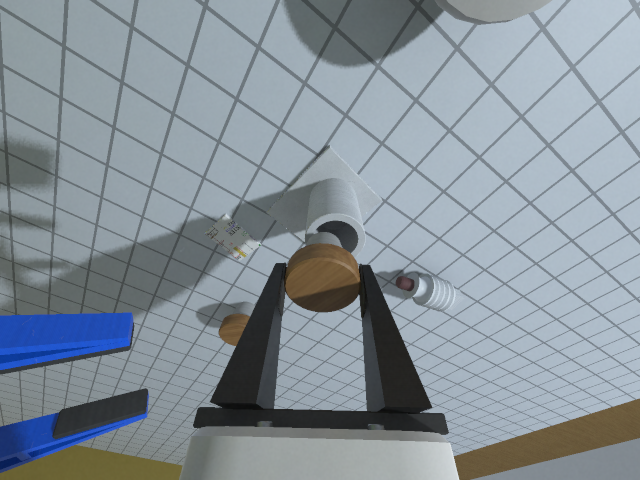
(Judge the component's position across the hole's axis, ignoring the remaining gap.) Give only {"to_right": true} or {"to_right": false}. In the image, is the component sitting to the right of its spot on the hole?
{"to_right": false}
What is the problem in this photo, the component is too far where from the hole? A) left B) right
A
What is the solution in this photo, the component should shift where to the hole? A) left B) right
B
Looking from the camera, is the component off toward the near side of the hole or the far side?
Far side
